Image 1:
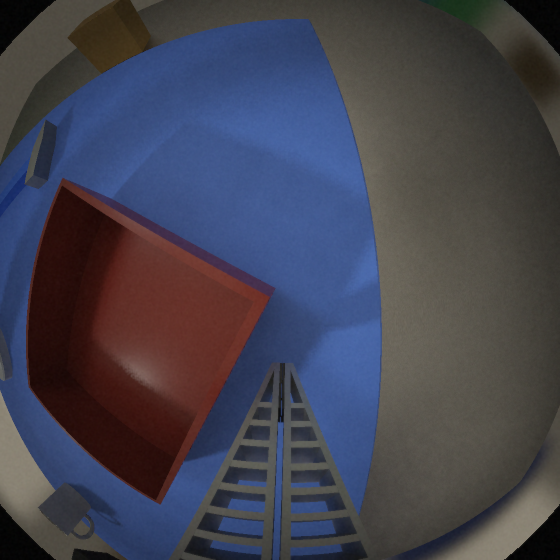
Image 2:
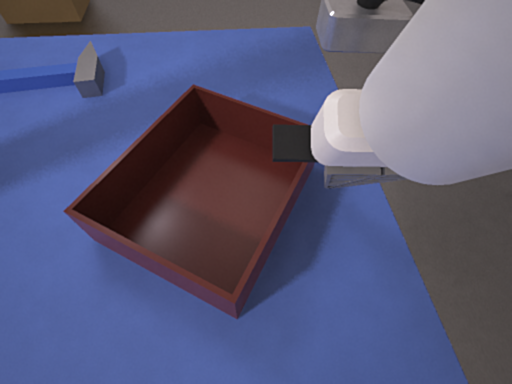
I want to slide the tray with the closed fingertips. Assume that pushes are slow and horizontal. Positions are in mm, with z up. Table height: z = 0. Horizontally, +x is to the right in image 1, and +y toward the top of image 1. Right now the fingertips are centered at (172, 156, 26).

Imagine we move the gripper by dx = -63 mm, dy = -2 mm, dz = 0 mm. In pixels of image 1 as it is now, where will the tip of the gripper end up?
(163, 366)

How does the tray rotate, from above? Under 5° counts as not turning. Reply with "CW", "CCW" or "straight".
straight

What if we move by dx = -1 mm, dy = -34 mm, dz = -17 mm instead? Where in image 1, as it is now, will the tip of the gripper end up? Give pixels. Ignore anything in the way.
(280, 410)

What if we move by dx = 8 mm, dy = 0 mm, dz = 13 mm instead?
(301, 383)

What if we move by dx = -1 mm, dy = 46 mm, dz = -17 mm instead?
(281, 273)
